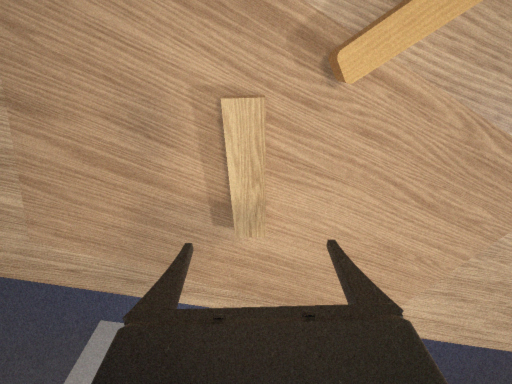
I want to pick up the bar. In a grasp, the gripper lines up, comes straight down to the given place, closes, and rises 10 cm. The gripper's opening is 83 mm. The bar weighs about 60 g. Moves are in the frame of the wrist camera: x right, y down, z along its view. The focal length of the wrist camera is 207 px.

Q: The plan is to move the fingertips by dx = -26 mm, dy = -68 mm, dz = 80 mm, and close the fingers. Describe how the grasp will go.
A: It's held firmly, and lifts cleanly.

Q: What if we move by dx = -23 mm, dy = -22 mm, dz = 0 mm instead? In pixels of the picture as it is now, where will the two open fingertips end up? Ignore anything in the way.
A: [155, 210] and [289, 207]

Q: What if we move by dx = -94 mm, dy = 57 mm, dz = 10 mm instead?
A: [56, 328] and [181, 325]

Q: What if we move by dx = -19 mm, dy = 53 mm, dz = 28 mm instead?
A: [178, 306] and [288, 303]

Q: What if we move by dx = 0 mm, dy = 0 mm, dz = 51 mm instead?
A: [210, 230] and [306, 228]

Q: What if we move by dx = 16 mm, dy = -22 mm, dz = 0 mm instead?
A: [218, 210] and [352, 207]

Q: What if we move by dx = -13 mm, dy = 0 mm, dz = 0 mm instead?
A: [172, 246] and [306, 242]

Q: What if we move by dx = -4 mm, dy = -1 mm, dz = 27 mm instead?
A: [198, 235] and [308, 232]
